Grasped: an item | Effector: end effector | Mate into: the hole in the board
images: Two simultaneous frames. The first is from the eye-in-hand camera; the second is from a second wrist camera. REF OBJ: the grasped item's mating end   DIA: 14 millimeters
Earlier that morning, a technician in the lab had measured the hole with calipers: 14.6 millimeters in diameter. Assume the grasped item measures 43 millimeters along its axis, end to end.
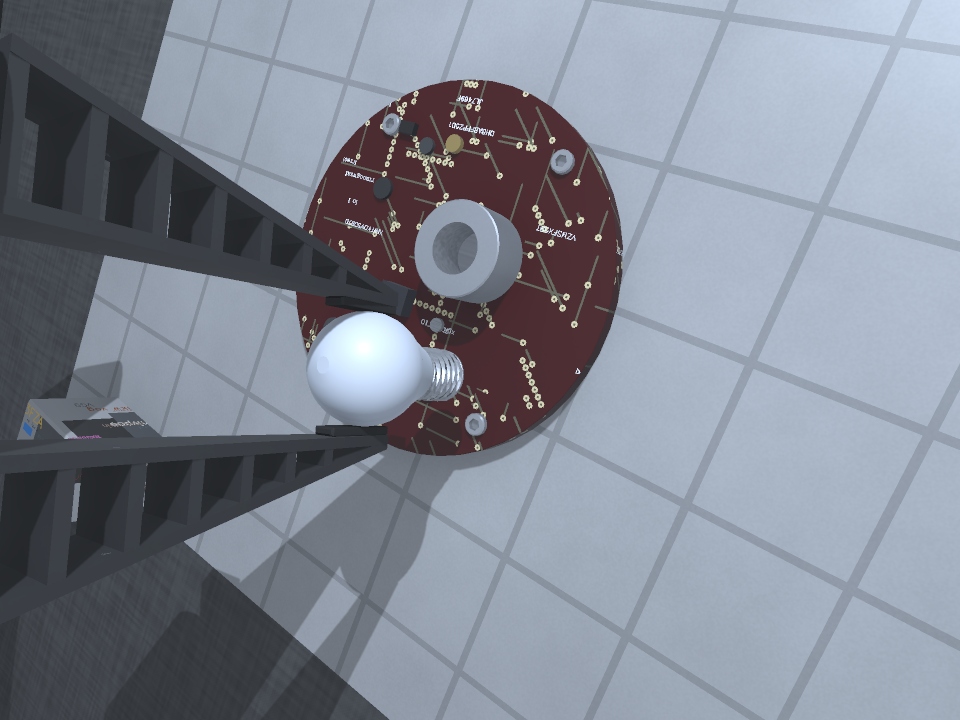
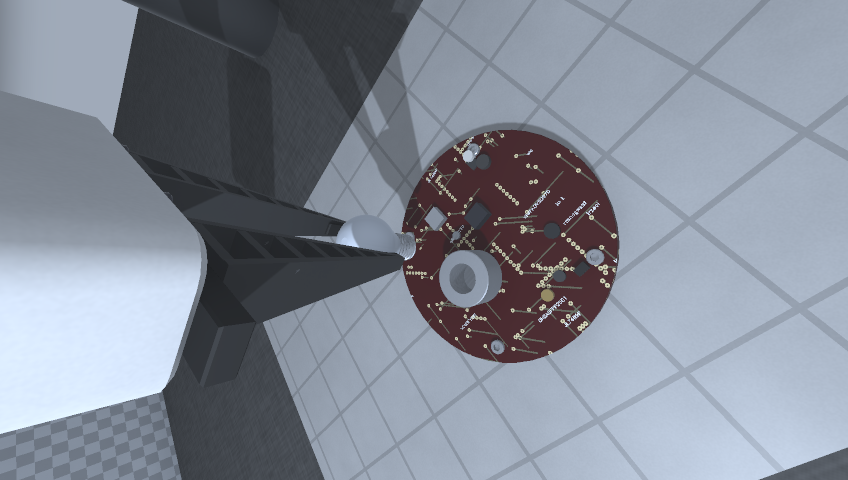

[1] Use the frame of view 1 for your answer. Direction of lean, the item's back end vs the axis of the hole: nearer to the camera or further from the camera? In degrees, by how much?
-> further, 5.0 degrees
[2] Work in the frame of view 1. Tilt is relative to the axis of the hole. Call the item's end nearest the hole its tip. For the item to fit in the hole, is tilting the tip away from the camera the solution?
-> Yes
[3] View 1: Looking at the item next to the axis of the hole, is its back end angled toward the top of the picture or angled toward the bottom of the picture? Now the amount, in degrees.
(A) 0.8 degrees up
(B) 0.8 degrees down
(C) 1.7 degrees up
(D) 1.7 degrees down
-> C
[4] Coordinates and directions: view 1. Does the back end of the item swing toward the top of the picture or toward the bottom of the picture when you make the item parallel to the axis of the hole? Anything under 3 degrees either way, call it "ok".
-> ok
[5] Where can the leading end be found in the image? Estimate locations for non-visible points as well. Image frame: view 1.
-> [443, 375]
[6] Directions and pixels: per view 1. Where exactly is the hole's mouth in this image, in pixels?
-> [454, 248]
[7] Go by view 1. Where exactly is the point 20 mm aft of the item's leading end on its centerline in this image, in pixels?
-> [395, 371]
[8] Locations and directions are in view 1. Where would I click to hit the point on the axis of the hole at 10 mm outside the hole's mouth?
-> [434, 241]
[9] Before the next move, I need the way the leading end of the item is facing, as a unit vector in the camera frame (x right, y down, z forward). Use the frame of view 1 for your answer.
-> [0.55, 0.07, 0.83]
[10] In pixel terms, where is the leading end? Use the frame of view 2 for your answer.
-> [406, 247]
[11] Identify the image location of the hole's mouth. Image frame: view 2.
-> [462, 278]
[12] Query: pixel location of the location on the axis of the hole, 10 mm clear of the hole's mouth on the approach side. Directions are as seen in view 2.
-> [450, 280]
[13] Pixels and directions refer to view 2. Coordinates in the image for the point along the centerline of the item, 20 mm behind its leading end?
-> [381, 245]
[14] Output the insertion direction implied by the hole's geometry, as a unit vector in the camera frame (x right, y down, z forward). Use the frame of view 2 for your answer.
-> [0.61, 0.02, 0.79]
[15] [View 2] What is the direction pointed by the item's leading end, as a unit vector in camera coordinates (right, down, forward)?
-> [0.55, 0.07, 0.83]
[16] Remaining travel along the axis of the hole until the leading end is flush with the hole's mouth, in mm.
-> 4.0 mm
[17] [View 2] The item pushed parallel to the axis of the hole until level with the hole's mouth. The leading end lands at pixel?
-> [410, 247]
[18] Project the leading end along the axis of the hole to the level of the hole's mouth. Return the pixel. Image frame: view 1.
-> [451, 375]
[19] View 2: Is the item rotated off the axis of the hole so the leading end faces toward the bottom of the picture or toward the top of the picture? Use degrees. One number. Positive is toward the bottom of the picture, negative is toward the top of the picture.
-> 2.8
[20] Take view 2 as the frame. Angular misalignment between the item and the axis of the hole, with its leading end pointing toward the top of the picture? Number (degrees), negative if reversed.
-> -2.8
